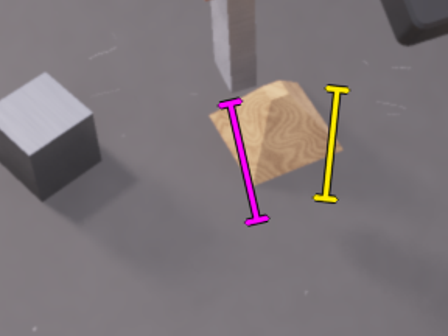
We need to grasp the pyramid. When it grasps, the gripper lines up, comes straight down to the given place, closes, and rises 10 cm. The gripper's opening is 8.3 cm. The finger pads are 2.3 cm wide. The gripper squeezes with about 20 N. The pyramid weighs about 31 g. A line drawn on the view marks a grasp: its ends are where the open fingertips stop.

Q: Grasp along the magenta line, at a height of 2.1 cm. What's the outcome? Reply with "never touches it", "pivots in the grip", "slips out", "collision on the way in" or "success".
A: collision on the way in
